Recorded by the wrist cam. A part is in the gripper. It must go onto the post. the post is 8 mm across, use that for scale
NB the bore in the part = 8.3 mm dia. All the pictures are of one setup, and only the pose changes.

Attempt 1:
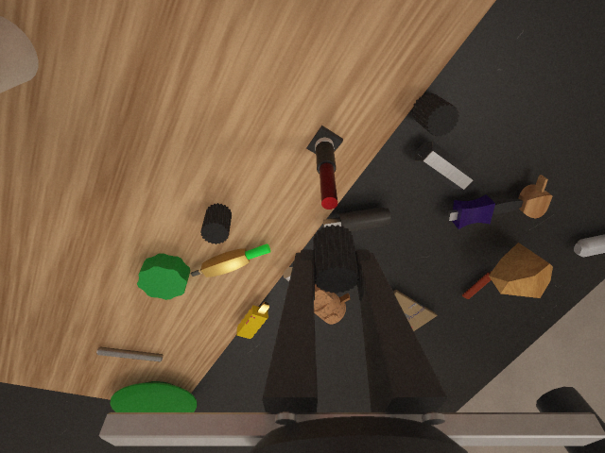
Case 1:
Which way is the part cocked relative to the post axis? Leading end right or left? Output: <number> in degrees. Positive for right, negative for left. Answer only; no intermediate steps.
0
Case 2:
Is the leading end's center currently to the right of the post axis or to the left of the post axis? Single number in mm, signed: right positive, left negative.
0.0
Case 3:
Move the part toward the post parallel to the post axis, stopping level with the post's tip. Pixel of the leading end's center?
(329, 203)
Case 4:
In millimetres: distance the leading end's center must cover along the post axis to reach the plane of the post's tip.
23.5 mm

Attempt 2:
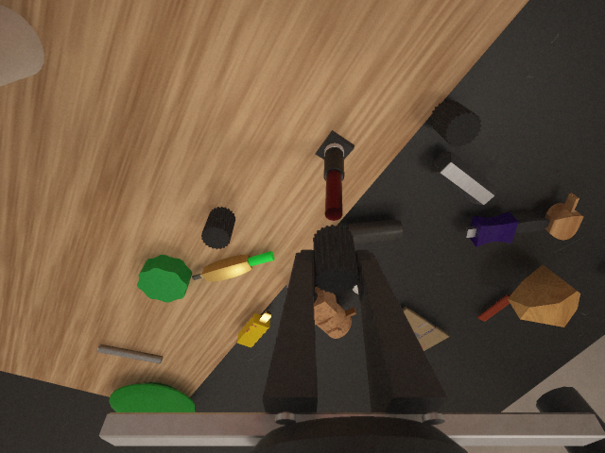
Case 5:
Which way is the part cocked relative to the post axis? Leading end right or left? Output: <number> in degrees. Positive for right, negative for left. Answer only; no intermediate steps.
-4
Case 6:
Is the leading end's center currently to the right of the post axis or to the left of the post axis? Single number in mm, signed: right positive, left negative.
-0.2
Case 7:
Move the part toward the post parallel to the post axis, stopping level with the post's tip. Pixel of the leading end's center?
(333, 220)
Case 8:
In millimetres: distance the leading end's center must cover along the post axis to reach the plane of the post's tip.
11.7 mm
